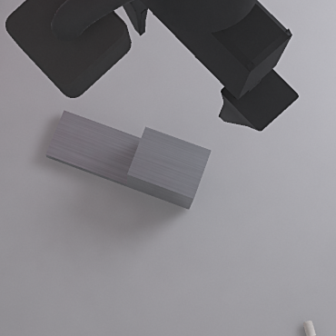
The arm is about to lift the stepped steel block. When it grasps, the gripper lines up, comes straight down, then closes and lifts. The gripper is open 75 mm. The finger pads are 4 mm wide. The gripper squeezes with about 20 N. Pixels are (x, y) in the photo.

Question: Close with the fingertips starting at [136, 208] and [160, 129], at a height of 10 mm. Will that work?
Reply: Yes.
